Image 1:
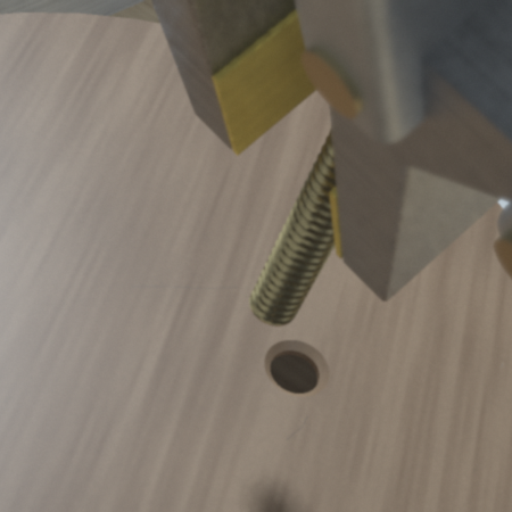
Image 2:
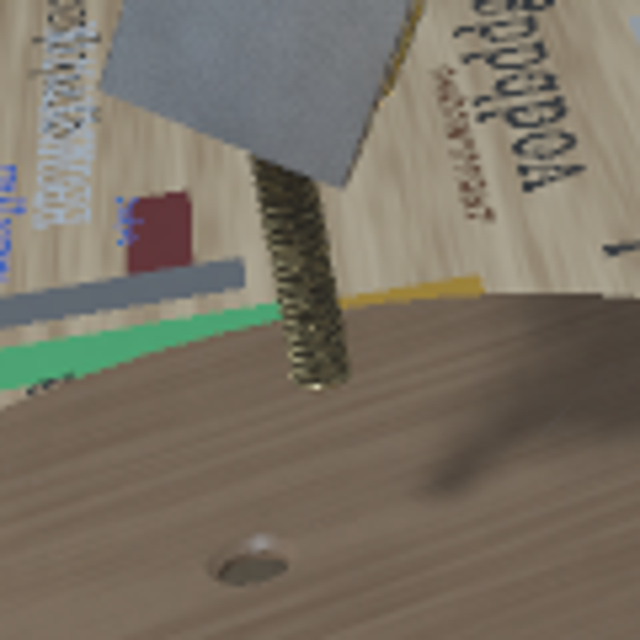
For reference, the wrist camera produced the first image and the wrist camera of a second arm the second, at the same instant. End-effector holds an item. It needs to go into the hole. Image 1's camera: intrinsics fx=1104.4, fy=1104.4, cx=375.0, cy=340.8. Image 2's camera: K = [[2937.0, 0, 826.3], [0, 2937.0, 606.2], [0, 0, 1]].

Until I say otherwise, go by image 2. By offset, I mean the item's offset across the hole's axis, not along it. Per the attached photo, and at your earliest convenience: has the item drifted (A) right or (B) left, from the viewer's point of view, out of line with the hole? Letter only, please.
A
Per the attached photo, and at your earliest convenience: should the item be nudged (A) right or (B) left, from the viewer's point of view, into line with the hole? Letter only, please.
B
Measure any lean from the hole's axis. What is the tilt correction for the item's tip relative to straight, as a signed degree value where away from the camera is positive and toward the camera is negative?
+2°
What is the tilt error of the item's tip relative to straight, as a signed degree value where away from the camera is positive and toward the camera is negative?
-2°
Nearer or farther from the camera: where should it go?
farther
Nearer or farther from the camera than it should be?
nearer
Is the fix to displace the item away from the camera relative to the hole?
Yes
